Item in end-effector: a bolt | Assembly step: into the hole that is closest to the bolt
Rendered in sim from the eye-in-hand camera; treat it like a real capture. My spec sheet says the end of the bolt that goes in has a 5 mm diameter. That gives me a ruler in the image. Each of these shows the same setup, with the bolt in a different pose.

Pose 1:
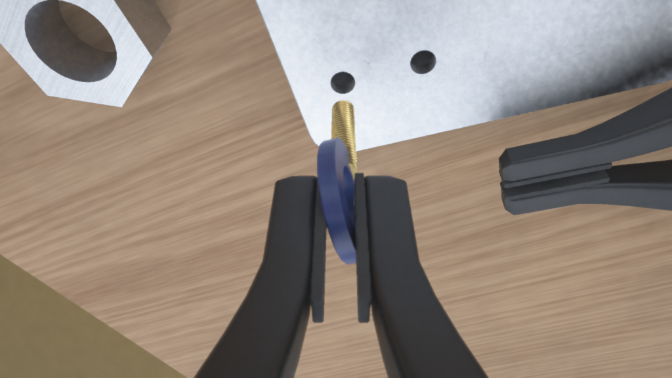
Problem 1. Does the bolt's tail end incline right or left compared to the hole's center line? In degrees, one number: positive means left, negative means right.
0
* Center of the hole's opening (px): (342,83)
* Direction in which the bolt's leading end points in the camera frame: [0.01, -0.68, 0.74]

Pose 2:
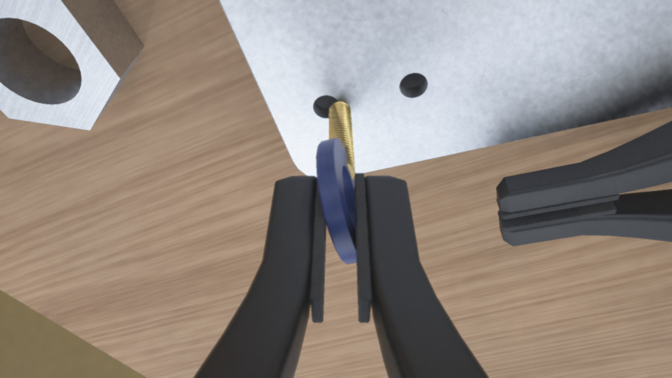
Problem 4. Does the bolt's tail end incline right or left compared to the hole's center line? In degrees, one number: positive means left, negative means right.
-1
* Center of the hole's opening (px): (326,107)
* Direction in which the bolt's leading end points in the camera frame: [-0.01, -0.67, 0.75]

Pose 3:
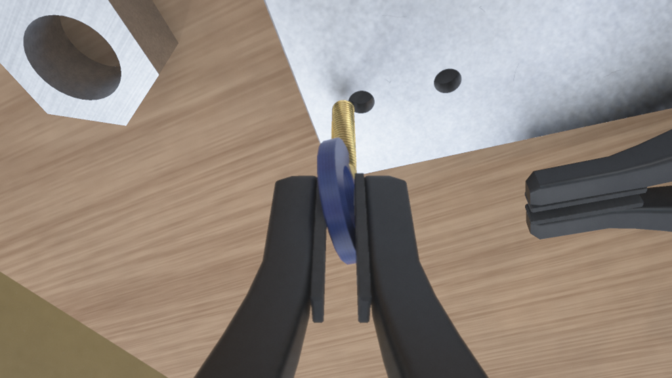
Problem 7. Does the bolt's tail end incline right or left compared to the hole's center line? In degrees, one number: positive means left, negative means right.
0
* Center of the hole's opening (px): (361,102)
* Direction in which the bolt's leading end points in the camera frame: [0.01, -0.68, 0.74]
